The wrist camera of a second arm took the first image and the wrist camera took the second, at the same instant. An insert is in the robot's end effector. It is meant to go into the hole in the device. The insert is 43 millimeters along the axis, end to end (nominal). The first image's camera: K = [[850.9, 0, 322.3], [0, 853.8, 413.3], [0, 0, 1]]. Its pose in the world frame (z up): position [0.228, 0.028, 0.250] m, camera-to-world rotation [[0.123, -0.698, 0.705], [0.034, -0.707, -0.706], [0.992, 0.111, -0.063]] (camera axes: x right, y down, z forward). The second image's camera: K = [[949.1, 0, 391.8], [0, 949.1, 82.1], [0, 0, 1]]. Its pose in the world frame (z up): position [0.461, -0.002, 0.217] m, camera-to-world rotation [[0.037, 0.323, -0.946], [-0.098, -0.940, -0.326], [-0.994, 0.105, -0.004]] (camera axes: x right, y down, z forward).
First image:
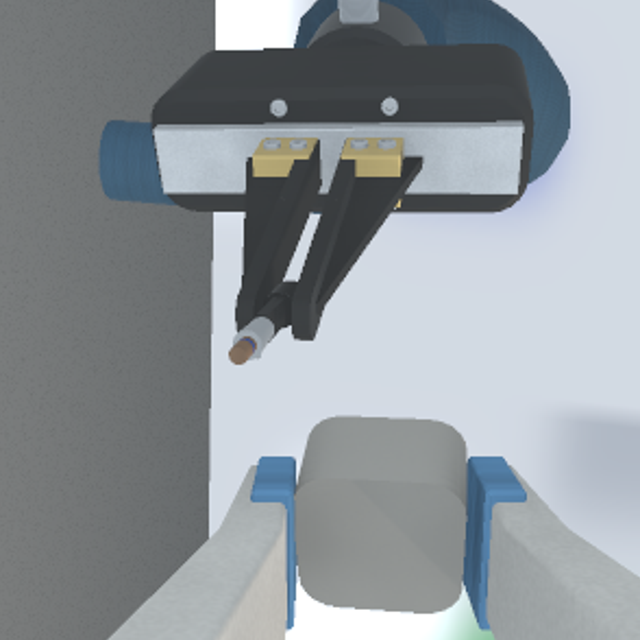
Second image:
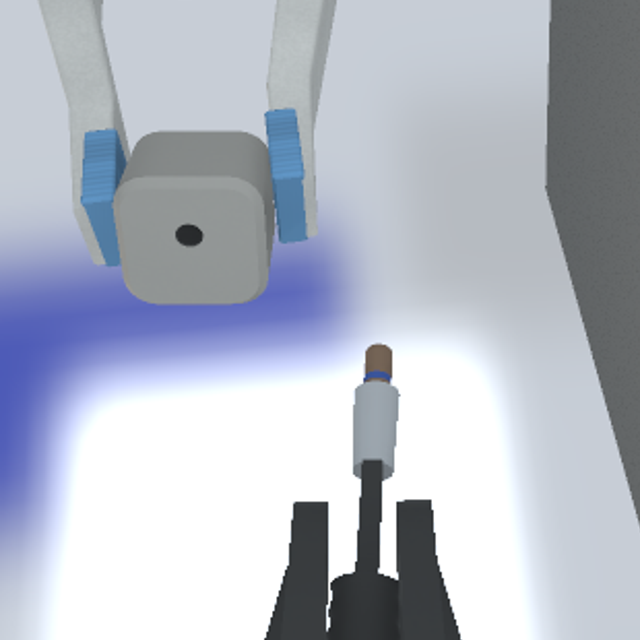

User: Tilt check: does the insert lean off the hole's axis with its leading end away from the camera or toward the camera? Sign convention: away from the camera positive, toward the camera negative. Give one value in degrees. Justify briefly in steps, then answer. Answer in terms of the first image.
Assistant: Leading end at (237, 356)
30 mm back along its center line: (277, 312)
If it were straight, that would be at (267, 283)
The difference has a component of 23.5 px away from the camera
At about 3.95 px/mm, that's 23.5 / 3.95 = 5.9 mm
Its rear end leans asin(5.9 / 30) = 11° that way, so its leading end points toward the camera
=> -11
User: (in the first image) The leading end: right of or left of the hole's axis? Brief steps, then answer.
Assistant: Leading end at (237, 356), hole at (387, 466)
Gap along the axis ≈ 28.9 mm
Pushed straight in, it lands at (199, 450)
Its miss has a component of 186.6 px left
Scale that way ≈ 6.19 px/mm
Offset = 186.6 / 6.19 = 30.1 mm
=> left
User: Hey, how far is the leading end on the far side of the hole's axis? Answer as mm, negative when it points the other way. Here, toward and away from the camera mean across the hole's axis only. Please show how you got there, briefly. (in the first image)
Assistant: The first image: leading end at (237, 356), hole at (387, 466)
The second image: leading end at (379, 351), hole at (189, 235)
Let g be the gap along the axis, d the offset away from the first image's camera, and s the offset to the right in the first image
s ≈ -30.1 mm
In the first image it looks 17.1 mm out along the axis: 0.64 g - 0.76 d - 0.13 s = 17.1
In the second image it looks 9.5 mm out along the axis: 0.61 g + 0.67 d + 0.43 s = 9.5
Solving: g = 29.0 mm, d = 7.1 mm
=> 7.1
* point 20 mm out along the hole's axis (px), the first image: (396, 394)
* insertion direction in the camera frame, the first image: [-0.14, 0.59, -0.80]
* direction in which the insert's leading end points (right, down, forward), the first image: [-0.21, 0.39, -0.90]
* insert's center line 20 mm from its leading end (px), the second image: (371, 492)
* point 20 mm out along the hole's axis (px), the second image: (167, 317)
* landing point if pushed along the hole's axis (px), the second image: (376, 227)
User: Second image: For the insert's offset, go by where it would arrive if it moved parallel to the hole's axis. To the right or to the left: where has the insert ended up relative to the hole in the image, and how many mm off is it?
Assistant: To the right, 30.4 mm
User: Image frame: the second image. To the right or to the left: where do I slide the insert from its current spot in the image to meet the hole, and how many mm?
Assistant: To the left, 30.4 mm
